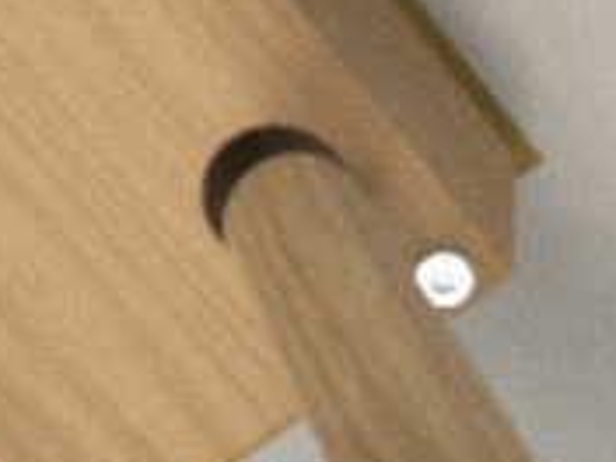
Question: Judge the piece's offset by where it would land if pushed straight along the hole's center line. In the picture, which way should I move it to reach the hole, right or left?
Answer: left
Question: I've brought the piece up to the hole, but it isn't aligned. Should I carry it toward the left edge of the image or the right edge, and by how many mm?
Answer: The left edge, 1.9 mm
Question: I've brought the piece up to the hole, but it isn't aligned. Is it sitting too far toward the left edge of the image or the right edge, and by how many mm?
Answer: The right edge, 1.9 mm
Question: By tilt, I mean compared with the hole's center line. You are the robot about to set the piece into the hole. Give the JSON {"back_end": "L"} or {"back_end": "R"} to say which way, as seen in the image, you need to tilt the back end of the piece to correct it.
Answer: {"back_end": "L"}
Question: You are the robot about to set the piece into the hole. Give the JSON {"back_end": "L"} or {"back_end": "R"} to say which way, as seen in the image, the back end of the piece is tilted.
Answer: {"back_end": "R"}
